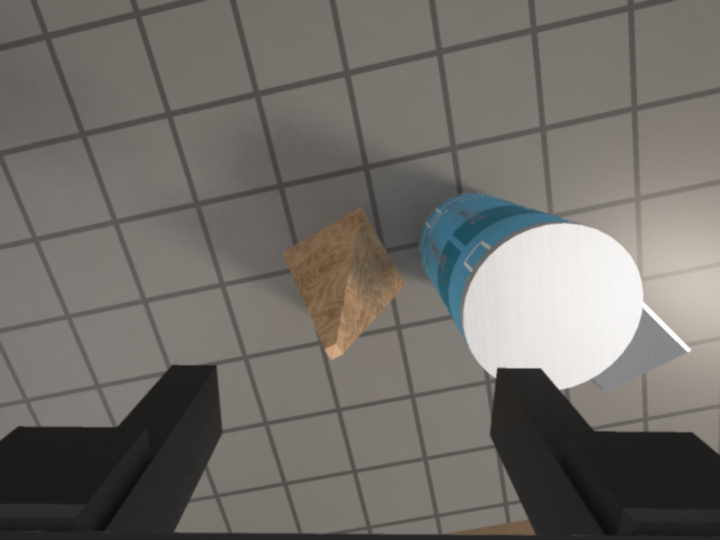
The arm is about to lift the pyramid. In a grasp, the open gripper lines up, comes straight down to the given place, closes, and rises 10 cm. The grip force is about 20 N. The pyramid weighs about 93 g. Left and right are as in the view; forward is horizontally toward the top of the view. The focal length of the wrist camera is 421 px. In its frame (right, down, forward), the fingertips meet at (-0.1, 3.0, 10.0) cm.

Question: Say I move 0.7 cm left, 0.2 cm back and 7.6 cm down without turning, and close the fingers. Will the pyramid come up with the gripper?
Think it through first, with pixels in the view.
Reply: Open fingertips: (262, 297) and (417, 299)
Their height above the table: 10.3 cm
Way in: clear.
The fingers overlap it by 0.7 cm from their tips.
They meet a corner or a slope.
That's too steep for friction to hold.
Answer: No.

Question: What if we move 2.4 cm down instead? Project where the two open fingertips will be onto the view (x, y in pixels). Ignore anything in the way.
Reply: (248, 349) and (466, 351)
